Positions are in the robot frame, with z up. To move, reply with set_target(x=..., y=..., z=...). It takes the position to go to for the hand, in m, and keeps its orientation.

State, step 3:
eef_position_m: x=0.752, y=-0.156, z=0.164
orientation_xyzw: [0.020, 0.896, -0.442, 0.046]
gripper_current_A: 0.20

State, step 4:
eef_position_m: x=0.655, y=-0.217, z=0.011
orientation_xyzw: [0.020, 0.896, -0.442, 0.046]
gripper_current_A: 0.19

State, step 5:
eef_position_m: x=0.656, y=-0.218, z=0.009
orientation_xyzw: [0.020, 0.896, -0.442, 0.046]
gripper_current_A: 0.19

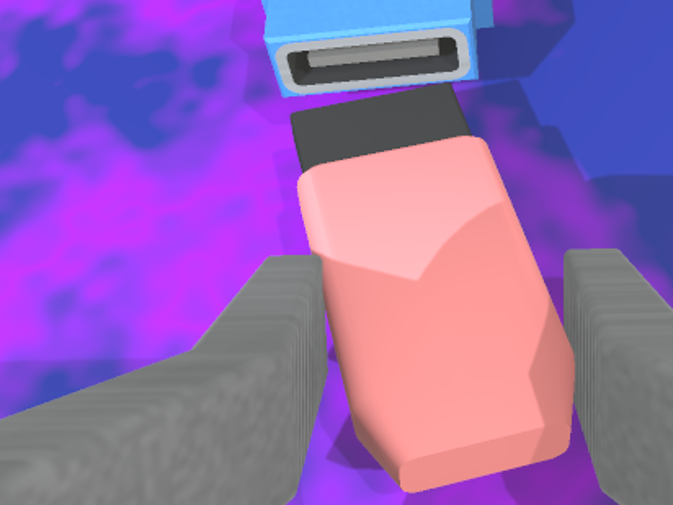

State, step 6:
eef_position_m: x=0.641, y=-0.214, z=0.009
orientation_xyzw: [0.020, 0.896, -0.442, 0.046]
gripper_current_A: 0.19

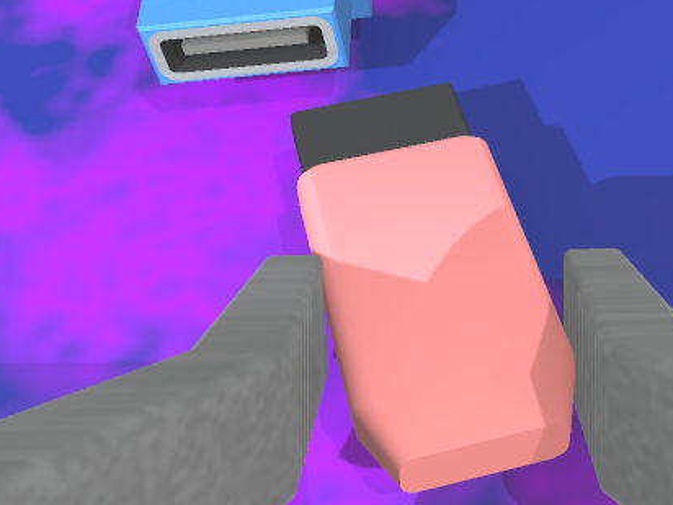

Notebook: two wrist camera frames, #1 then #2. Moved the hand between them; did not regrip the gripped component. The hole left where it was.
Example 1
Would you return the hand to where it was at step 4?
set_target(x=0.655, y=-0.217, z=0.011)
